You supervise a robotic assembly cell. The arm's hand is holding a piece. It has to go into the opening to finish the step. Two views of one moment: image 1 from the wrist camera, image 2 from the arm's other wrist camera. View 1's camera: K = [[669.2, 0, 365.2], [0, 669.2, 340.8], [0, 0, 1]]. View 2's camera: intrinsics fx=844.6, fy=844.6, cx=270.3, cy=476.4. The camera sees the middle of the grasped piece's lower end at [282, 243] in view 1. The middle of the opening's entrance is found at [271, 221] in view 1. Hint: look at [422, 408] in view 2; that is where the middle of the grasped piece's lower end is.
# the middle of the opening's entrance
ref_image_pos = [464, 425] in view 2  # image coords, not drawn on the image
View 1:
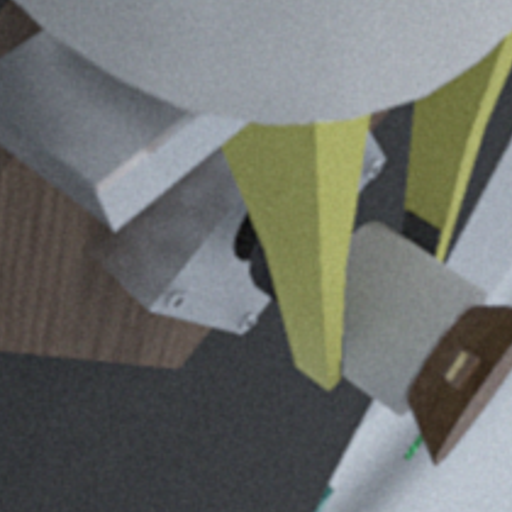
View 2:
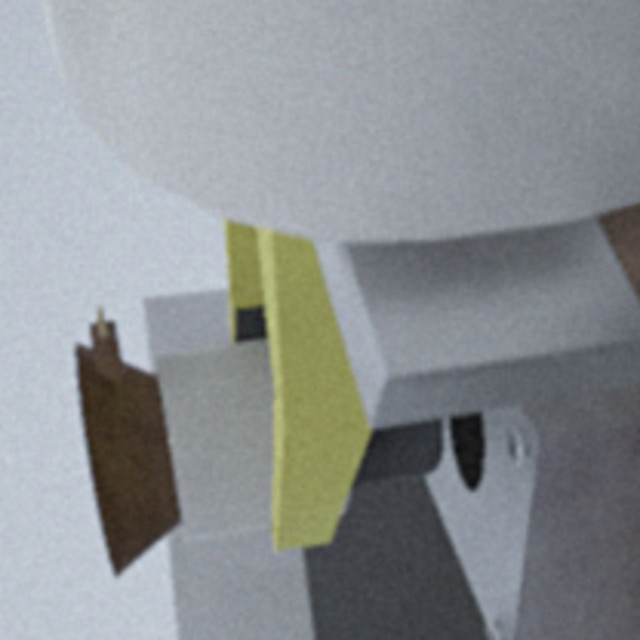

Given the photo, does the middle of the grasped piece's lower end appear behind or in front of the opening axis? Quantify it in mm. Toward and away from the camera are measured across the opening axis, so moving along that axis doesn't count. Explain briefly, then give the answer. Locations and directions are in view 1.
View 1: tip at [282, 243], opening at [271, 221]
View 2: tip at [422, 408], opening at [464, 425]
Let g be the gap along the axis, d the offset away from view 1's camera, and s the offset downward in view 1
s ≈ 2.6 mm
In view 1 it looks 6.1 mm out along the axis: 0.89 g + 0.45 d = 6.1
In view 2 it looks -4.5 mm across the axis (down is positive): 0.8 d - 0.6 s = -4.5
Solving: g = 8.7 mm, d = -3.7 mm
=> 3.7 mm in front
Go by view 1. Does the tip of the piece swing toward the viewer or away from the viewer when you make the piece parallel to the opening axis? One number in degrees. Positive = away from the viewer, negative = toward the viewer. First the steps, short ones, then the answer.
If it were straight, the piece would be seen about 65° from end-on
It's seen about 64° from end-on
Its rear end leans 65 - 64 = 1° toward the viewer, so its tip points away from the viewer
=> -1
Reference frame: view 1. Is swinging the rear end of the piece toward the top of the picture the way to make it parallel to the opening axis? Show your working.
Tip at [282, 243]
50 mm back along its center line: [430, 346]
If it were straight, that would be at [419, 362]
The difference has a component of 19.5 px toward the top of the picture
At about 3.92 px/mm, that's 19.5 / 3.92 = 5.0 mm
Its rear end leans asin(5.0 / 50) = 6° that way, so its tip points toward the bottom of the picture
=> no
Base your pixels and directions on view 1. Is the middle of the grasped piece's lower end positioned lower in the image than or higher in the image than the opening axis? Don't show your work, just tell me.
lower
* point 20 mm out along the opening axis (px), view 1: [322, 265]
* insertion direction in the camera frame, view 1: [-0.73, -0.64, 0.24]
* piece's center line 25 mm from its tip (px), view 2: [307, 427]
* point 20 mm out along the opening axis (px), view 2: [371, 436]
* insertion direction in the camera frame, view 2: [0.99, -0.12, 0.03]
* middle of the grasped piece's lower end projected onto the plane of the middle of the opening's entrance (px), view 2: [462, 404]
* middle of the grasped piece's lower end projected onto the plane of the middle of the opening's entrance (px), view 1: [261, 224]
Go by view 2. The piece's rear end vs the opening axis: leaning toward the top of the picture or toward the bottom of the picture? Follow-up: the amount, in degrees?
2° down
